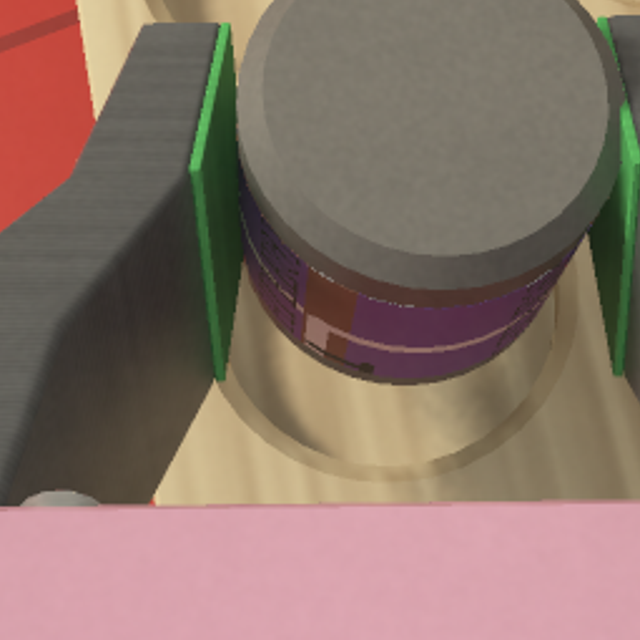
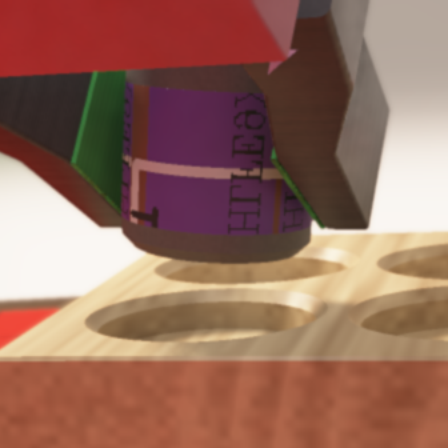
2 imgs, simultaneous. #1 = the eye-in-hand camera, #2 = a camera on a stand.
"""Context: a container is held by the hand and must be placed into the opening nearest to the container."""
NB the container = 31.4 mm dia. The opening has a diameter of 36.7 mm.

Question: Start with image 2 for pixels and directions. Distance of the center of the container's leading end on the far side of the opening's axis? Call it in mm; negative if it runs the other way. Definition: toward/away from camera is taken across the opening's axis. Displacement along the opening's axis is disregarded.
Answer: 1.3
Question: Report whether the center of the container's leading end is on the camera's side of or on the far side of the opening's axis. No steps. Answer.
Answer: far side
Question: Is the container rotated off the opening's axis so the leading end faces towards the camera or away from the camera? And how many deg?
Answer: away, 2°
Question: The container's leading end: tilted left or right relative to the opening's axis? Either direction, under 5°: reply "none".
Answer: left
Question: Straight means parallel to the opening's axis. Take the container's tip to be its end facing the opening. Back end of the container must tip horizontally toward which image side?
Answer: Left
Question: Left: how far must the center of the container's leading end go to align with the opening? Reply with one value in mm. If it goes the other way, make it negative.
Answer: 2.2
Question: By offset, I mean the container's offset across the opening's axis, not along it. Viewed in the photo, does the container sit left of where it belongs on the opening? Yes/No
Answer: No
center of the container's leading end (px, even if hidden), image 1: [398, 235]
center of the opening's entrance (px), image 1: [386, 288]
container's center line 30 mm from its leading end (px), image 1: [433, 105]
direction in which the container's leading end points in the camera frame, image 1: [-0.09, 0.39, 0.92]
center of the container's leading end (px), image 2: [215, 246]
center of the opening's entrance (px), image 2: [205, 312]
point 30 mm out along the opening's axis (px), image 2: [194, 130]
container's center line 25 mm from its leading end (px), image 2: [223, 92]
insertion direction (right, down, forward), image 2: [0.07, 0.96, 0.27]
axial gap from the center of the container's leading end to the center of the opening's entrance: 10.7 mm
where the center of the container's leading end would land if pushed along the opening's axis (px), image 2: [219, 310]
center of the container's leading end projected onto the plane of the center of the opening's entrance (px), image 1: [400, 268]
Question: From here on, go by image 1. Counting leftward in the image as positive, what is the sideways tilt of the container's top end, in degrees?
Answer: -6°
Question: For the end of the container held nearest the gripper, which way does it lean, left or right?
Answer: right
